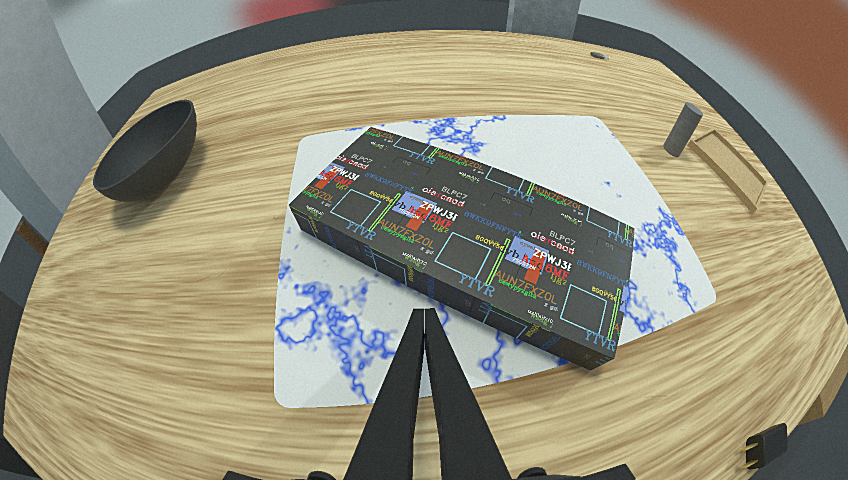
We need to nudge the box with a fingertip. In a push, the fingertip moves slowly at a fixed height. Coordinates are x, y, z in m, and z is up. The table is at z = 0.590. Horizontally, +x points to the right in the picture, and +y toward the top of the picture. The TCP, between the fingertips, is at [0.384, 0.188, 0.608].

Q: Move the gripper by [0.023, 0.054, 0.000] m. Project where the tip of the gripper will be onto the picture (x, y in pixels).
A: [464, 230]

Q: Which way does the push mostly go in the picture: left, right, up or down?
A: up

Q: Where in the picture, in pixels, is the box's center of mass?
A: [467, 227]

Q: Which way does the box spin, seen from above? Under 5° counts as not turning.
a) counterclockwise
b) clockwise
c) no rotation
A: c

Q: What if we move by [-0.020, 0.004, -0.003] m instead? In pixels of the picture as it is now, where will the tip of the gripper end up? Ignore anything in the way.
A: [385, 314]

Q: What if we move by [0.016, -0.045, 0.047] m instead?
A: [477, 402]
